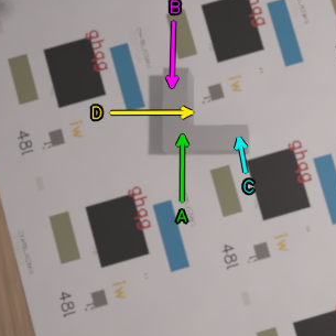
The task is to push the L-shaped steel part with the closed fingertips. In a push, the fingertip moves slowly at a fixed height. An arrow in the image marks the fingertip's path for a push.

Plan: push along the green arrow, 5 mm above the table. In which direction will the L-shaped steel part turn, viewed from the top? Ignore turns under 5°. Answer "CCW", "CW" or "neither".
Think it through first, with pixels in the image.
The push goes from [182, 200] to [182, 136].
In the image, it goes mostly up.
The center of mass is at [195, 124].
The push's line passes left of the center of mass.
Pushing up, left of the center of mass, turns it clockwise.
Answer: CW
